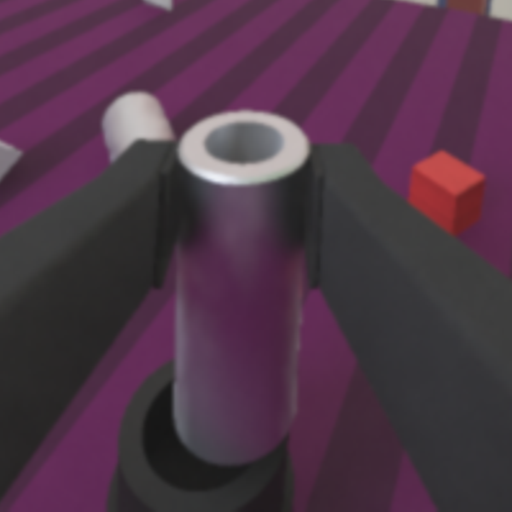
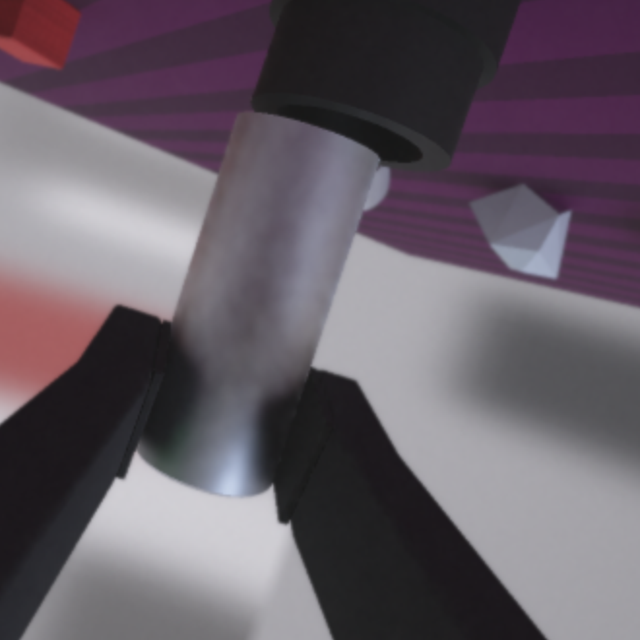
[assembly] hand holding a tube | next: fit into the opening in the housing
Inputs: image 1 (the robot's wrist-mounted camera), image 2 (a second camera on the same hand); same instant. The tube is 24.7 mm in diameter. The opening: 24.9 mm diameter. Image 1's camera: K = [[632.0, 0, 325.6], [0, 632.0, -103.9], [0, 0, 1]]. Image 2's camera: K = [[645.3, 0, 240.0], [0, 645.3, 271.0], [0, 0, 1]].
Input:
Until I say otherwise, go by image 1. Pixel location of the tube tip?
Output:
(236, 402)
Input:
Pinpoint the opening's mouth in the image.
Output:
(205, 423)
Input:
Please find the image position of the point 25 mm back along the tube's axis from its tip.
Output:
(239, 293)
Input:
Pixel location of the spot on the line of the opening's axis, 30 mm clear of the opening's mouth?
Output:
(212, 294)
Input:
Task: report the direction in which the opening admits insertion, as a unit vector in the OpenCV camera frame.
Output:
[-0.07, 0.98, 0.19]
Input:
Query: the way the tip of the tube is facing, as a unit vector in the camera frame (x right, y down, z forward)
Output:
[-0.05, 0.99, 0.15]
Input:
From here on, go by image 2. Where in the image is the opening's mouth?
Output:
(348, 135)
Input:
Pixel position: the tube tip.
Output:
(307, 138)
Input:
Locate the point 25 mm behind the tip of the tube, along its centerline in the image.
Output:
(261, 281)
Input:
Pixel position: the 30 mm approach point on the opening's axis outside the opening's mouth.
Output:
(288, 308)
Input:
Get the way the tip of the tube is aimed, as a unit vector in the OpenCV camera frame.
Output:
[0.31, -0.95, -0.06]
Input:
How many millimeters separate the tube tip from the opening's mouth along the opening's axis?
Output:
2.4 mm
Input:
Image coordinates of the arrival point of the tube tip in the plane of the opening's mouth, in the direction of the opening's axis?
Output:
(312, 125)
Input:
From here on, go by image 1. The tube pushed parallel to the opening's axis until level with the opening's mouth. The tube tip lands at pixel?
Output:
(235, 412)
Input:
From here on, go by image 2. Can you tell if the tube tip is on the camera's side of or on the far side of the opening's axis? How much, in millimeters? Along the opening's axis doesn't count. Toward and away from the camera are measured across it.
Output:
far side, 0.9 mm
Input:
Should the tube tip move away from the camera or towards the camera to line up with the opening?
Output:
towards
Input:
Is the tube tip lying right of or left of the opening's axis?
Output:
left
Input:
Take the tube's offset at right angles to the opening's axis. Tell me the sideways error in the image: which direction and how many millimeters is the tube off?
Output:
Left, 6.1 mm
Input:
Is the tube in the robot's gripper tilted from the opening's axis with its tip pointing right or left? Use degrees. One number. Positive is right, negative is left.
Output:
-1
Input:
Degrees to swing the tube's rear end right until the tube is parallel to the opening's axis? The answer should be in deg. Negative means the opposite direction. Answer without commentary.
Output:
-1
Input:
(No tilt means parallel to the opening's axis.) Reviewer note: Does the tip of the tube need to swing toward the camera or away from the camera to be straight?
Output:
The tip needs to swing 2° away from the camera.
